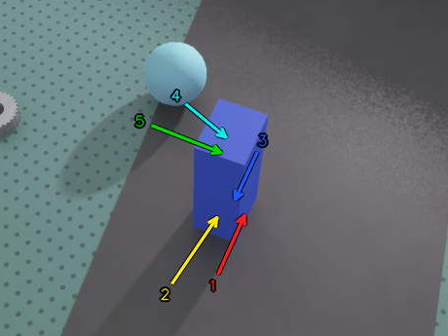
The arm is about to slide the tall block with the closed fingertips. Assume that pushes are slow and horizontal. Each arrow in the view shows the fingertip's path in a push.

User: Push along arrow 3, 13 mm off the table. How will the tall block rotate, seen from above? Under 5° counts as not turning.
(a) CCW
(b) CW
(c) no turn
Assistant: b
